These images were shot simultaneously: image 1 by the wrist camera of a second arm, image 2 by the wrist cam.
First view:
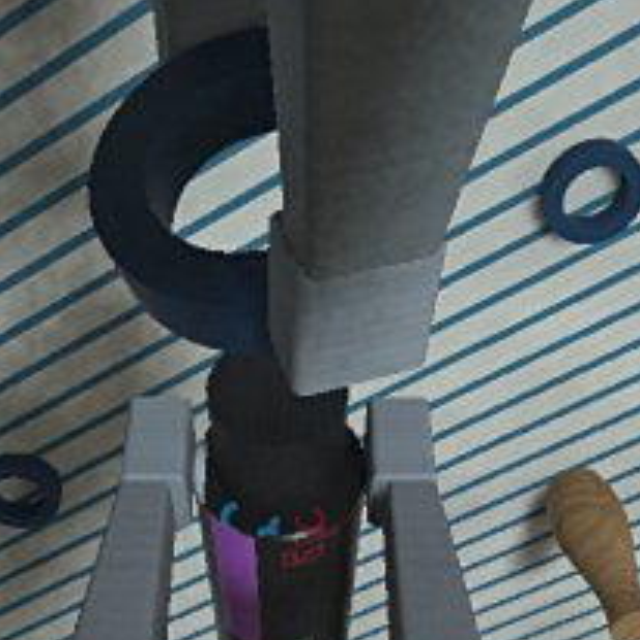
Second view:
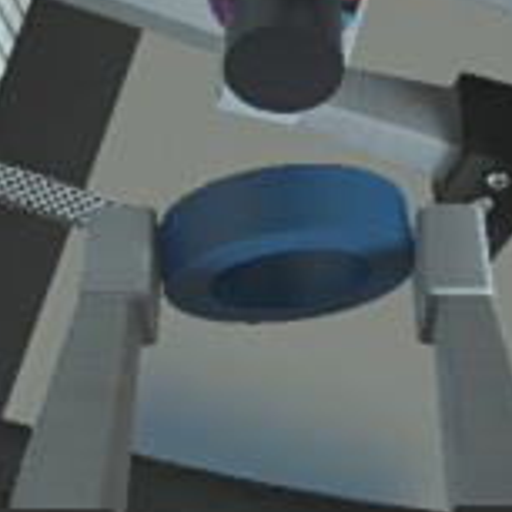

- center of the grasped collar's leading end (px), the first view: [273, 214]
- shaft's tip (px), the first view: [277, 387]
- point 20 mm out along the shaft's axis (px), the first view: [275, 284]
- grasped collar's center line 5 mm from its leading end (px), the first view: [263, 185]
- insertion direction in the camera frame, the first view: [0.00, 0.56, 0.83]
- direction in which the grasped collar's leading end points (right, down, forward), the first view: [0.20, 0.38, 0.90]
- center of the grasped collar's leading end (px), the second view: [283, 220]
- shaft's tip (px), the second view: [283, 71]
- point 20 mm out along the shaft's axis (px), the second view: [282, 162]
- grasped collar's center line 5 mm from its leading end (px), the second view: [287, 251]
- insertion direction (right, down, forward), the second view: [-0.01, -0.82, 0.57]
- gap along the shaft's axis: 31.2 mm
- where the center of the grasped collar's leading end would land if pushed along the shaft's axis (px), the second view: [284, 71]
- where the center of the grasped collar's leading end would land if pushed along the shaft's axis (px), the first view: [277, 388]
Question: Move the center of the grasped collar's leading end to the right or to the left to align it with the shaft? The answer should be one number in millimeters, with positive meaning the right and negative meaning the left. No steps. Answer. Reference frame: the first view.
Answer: 0.0
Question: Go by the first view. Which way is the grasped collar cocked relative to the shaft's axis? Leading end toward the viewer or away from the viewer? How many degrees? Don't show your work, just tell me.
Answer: 11° away
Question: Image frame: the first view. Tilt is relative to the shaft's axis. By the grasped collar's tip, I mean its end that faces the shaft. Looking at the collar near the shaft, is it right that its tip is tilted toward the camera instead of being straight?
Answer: No
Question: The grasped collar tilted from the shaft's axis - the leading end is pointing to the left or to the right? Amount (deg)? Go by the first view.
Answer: 12° right
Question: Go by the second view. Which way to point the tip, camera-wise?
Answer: Away from the camera.
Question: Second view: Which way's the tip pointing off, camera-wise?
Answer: Toward the camera.
